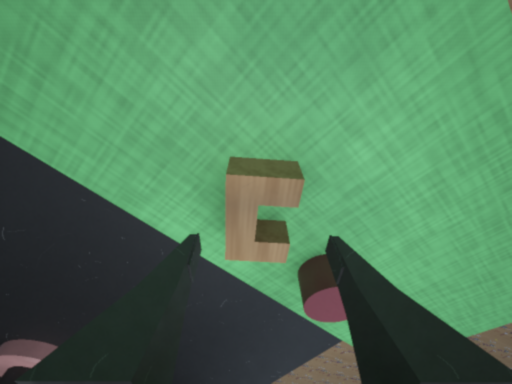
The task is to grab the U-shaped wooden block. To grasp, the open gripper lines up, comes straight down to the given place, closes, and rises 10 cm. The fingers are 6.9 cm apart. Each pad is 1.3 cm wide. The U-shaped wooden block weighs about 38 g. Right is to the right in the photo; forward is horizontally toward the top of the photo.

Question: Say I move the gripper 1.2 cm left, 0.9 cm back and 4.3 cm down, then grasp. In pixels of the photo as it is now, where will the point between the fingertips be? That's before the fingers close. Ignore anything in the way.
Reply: [244, 207]

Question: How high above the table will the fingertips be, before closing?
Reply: 0.7 cm

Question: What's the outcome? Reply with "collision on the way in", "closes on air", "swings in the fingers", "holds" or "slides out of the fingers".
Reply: holds

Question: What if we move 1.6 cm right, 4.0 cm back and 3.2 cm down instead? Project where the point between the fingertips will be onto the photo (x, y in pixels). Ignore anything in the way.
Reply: [282, 249]

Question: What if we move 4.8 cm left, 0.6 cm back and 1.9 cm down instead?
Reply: [187, 227]
